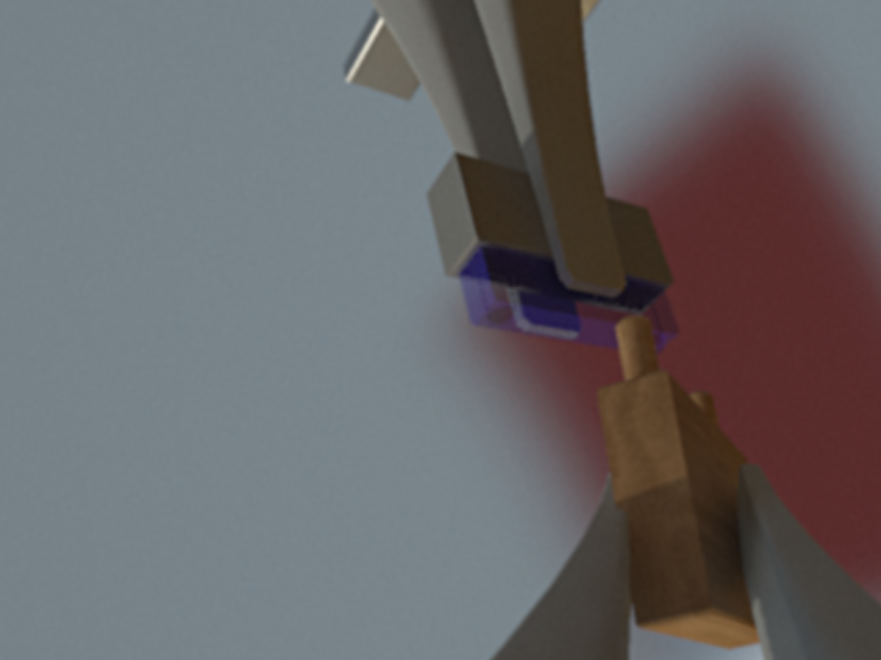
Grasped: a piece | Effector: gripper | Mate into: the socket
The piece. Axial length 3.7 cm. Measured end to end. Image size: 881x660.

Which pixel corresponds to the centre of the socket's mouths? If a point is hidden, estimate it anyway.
[582, 330]
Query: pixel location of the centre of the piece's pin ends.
[669, 362]
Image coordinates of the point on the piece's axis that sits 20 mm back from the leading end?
[696, 502]
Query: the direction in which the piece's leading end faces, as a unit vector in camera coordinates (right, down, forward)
[-0.17, -0.93, 0.33]
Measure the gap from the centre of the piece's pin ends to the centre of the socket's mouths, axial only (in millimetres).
23.5
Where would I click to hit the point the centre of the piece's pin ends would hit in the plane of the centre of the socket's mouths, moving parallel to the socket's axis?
[623, 229]
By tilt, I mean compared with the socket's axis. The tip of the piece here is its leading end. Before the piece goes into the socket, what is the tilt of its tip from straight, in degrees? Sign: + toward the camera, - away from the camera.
+7°
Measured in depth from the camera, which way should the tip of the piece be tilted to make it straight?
Away from the camera
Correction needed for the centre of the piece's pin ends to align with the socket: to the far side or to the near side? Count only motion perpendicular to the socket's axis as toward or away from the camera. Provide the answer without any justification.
Far side
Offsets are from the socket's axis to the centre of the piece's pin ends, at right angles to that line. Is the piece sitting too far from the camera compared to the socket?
No
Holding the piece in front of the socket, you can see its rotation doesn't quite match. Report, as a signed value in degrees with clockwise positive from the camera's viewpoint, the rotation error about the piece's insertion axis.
+33 degrees
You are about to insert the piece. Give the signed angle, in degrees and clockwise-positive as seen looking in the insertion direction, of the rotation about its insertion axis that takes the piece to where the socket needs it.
-33°
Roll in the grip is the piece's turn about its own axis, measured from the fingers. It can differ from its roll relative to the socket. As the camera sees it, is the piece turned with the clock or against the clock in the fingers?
against
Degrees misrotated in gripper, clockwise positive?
-18°
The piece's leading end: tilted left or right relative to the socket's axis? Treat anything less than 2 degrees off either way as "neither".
Right
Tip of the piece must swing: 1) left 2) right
1
